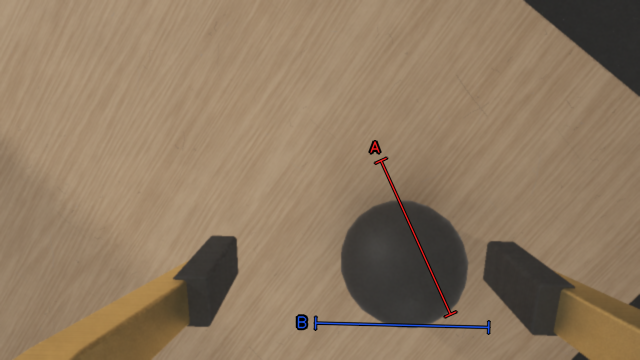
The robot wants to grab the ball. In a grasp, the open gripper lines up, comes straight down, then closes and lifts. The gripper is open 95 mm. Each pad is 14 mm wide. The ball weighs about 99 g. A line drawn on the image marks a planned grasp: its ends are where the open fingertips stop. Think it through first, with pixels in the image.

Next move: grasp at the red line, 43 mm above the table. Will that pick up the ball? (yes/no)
Open fingertips: (381, 160) and (450, 314)
Way in: clear.
The fingers overlap it by 25 mm from their tips.
Width at the pads: 63 mm
Once gripped, the pads press on it about 15° from head-on.
Weight: about 99 g
Center of mass: (401, 261), 12 mm horizontally from the middle of where it's gripped
The pads can hold that.
Answer: yes
